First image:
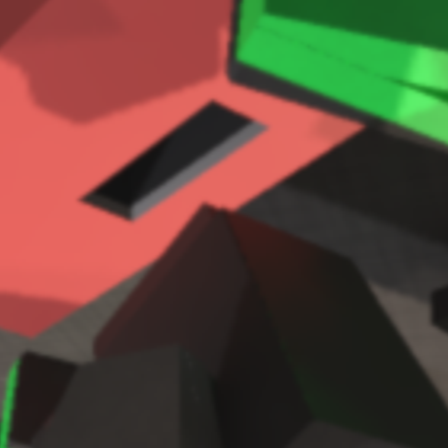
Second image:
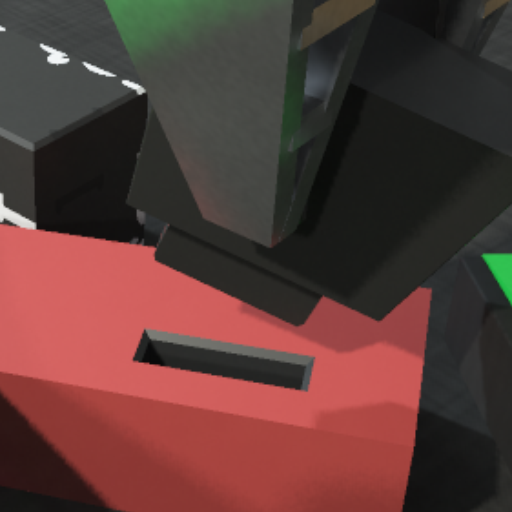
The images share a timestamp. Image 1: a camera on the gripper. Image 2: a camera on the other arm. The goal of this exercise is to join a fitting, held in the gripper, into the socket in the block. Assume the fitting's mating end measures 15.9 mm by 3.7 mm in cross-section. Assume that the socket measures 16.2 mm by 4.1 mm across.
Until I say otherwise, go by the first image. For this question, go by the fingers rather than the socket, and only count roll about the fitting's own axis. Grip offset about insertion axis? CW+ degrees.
-25.0°
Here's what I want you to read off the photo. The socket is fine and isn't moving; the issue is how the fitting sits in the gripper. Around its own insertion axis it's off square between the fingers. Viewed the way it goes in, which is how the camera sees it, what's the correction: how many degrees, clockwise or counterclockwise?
25.0 degrees clockwise
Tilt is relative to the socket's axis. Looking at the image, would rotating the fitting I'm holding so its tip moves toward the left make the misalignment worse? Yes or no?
Yes
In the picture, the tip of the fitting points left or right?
left
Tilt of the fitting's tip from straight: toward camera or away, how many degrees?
Away, 17.4°
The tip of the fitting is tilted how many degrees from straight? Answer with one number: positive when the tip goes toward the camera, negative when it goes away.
-17.4°
